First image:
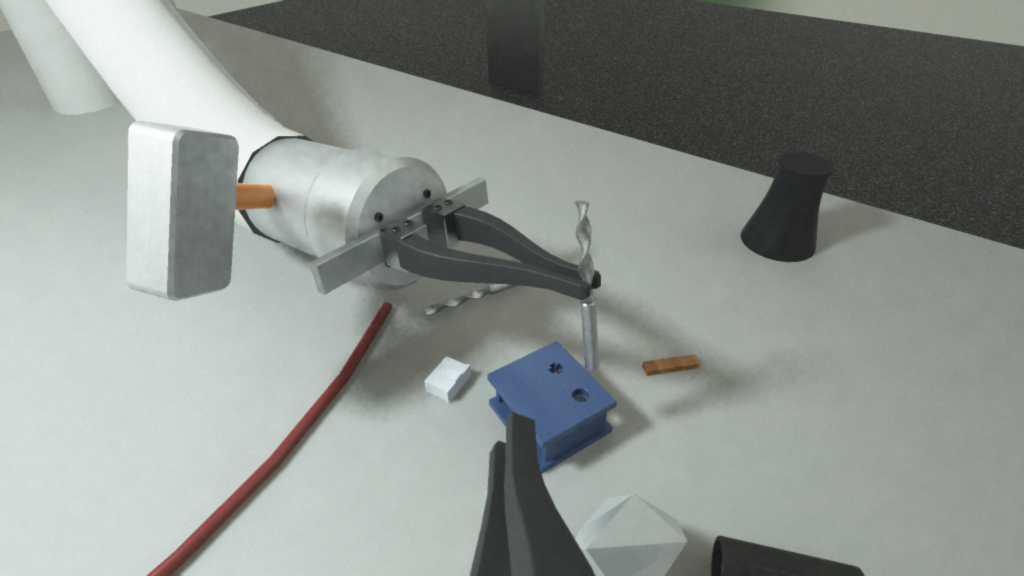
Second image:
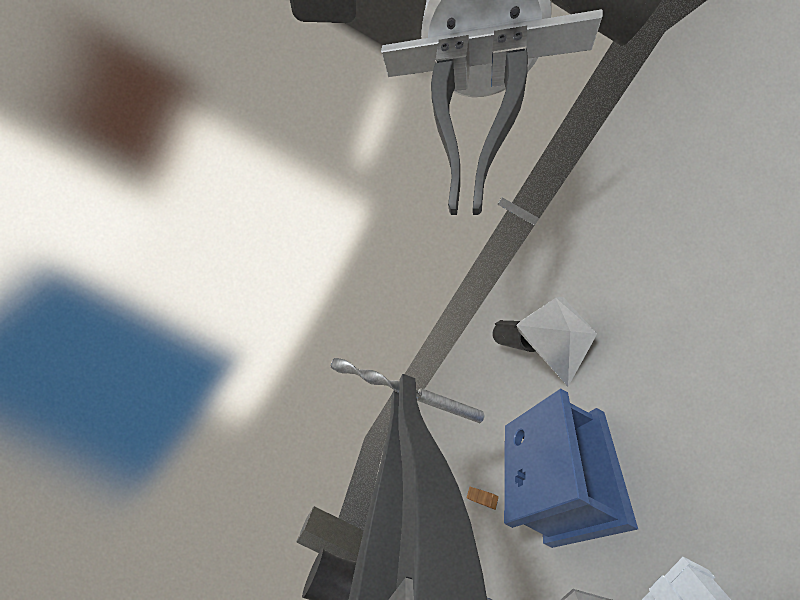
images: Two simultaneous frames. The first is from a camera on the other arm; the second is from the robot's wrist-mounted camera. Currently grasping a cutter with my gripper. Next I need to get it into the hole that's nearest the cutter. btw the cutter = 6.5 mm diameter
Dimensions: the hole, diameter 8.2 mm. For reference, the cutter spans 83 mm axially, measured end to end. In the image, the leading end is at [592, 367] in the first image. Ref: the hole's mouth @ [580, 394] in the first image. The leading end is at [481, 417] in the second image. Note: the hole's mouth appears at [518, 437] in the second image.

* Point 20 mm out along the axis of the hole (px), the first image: [583, 367]
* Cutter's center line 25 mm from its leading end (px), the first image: [589, 324]
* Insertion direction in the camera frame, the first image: [0.01, 0.77, 0.64]
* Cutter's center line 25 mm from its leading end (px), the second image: [440, 402]
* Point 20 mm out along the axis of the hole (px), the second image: [485, 419]
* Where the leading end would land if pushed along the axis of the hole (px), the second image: [515, 435]
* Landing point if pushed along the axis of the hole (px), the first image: [588, 395]
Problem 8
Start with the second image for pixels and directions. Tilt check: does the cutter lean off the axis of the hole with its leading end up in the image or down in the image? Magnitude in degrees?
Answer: 6.7° up
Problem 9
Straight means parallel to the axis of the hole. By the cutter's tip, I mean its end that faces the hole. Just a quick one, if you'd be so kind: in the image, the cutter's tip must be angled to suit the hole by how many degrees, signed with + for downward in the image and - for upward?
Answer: +6.7°
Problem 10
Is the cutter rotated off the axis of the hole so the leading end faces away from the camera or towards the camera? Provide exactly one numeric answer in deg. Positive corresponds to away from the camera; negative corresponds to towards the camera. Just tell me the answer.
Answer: 7.4
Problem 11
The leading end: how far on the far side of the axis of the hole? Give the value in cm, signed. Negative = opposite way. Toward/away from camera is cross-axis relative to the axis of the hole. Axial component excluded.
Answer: 0.4
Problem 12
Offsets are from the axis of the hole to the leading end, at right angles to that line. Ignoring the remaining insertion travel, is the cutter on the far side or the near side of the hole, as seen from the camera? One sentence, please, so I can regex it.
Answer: It is on the far side.
